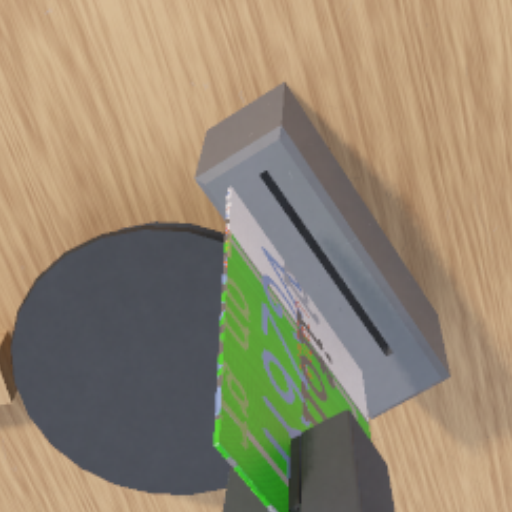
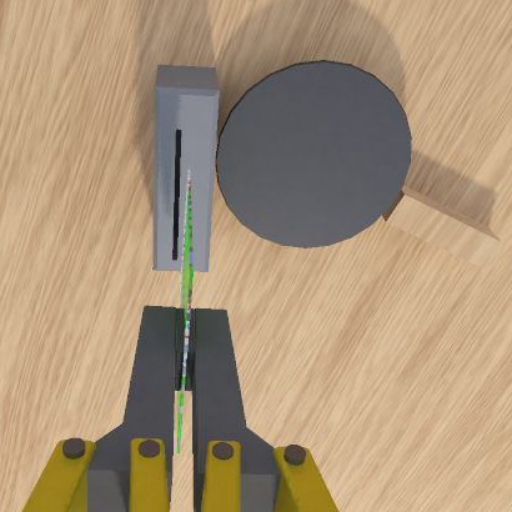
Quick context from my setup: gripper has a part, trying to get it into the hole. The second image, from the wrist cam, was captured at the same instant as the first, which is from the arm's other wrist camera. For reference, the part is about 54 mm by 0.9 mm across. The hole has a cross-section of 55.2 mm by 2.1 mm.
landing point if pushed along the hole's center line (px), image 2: (184, 216)
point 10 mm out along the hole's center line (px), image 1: (330, 286)
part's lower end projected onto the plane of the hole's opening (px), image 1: (299, 249)
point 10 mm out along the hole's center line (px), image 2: (176, 209)
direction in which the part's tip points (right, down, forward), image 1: [-0.09, -0.56, 0.82]
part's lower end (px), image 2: (184, 238)
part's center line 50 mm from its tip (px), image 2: (184, 303)
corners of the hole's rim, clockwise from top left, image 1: (259, 175), (267, 170), (393, 351), (385, 356)
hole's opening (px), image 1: (329, 268)
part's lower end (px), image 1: (298, 284)
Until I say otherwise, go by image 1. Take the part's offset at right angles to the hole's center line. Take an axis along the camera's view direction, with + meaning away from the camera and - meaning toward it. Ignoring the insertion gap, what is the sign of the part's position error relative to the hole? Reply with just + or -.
-
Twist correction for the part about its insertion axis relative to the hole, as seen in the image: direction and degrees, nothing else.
counterclockwise 1.7°
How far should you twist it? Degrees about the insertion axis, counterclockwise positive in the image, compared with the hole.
+1.7
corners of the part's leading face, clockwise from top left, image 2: (187, 171), (190, 172), (181, 298), (179, 298)
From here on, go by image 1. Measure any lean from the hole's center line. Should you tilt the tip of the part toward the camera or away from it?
away
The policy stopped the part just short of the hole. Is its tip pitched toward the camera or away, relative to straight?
Its tip is pitched toward the camera.
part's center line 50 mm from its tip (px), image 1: (306, 422)
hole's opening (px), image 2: (176, 198)
